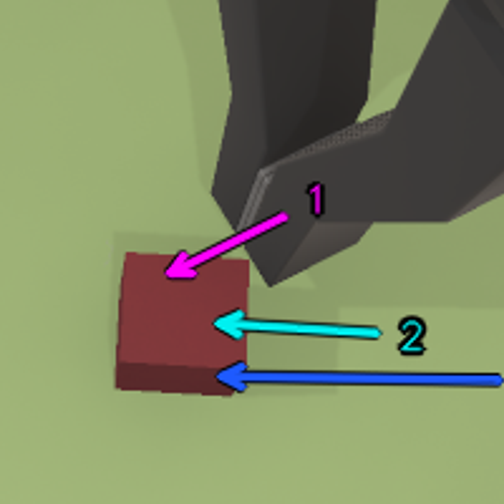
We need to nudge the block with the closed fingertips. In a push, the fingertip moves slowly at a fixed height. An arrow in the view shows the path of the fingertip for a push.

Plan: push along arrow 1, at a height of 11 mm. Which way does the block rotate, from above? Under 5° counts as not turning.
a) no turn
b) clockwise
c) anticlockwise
c
